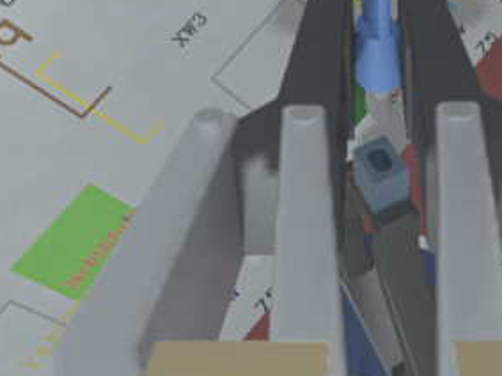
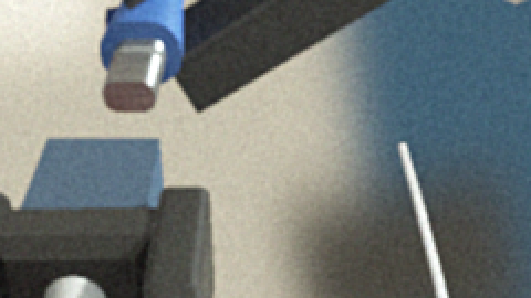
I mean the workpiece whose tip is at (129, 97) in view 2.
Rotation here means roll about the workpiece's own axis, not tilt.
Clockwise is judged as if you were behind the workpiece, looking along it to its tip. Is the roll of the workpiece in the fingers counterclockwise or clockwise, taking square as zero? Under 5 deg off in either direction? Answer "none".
Counterclockwise

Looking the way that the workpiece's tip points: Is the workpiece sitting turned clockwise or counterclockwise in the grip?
Counterclockwise

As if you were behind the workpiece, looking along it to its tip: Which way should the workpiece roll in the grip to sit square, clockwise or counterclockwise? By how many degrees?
Clockwise, 28 deg
